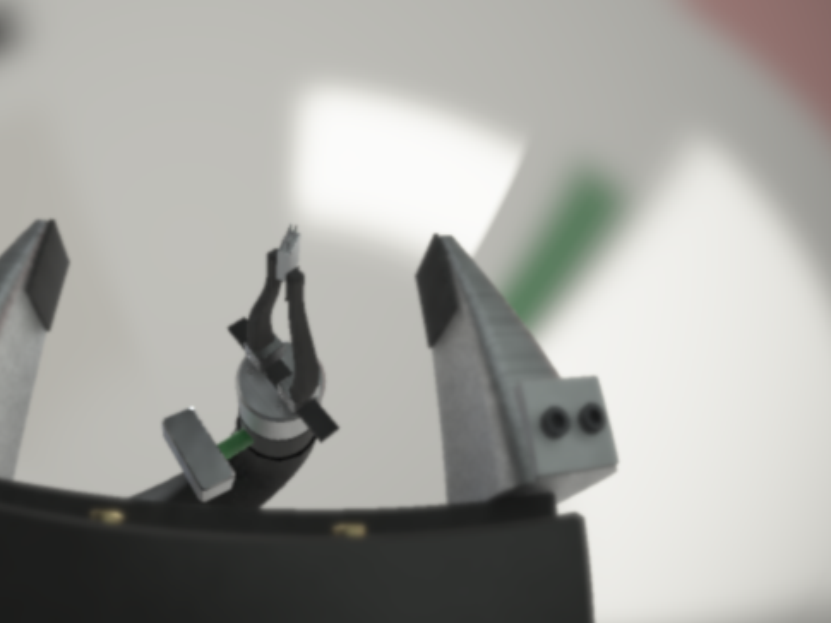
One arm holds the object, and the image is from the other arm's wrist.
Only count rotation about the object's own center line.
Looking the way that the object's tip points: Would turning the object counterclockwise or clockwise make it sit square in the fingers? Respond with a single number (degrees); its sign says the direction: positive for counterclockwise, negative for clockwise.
30
